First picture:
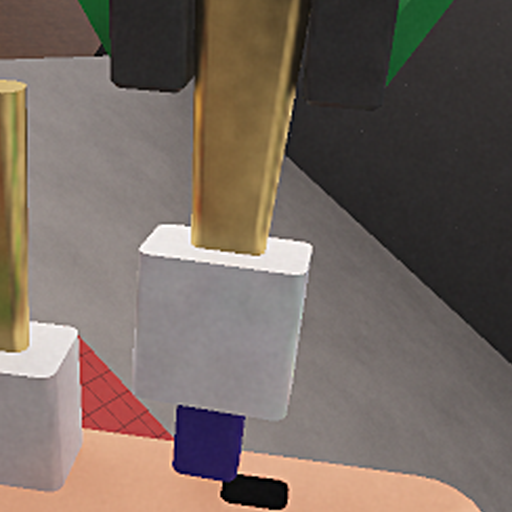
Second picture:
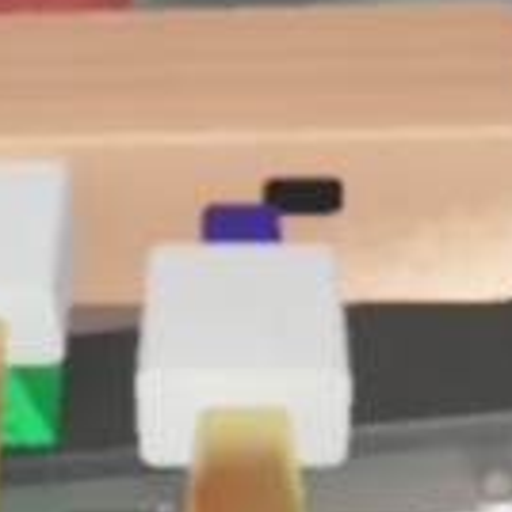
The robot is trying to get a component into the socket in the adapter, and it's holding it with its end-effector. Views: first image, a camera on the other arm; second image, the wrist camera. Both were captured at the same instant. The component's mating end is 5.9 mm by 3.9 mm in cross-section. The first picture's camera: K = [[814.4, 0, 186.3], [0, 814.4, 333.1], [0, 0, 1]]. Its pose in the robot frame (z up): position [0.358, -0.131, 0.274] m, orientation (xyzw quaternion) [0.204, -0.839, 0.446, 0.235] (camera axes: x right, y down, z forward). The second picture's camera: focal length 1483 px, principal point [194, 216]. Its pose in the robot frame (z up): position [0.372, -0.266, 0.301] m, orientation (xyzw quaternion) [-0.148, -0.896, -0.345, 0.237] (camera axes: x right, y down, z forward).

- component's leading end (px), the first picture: [205, 466]
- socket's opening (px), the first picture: [254, 491]
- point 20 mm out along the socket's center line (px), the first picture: [273, 304]
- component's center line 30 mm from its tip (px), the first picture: [239, 137]
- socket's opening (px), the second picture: [302, 196]
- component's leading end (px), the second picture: [241, 222]
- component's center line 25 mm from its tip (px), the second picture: [244, 462]
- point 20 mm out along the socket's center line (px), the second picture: [309, 401]
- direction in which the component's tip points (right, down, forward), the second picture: [0.02, -0.59, 0.81]
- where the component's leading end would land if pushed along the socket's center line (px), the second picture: [241, 200]
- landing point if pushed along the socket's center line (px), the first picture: [204, 486]

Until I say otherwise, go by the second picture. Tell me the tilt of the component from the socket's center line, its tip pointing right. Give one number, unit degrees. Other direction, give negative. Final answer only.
-1

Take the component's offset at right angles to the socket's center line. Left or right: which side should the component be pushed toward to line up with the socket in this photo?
right

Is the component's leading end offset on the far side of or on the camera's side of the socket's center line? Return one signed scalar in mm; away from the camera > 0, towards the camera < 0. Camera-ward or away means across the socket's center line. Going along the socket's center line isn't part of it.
0

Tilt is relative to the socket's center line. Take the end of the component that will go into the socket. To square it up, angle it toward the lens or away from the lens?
Toward the lens

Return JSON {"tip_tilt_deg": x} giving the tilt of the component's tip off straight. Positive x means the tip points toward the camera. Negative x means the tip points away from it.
{"tip_tilt_deg": -8}

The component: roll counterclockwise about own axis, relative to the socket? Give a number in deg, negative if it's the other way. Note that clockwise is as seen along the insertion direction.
-2

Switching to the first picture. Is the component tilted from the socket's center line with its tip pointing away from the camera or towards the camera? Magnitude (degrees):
towards, 7°
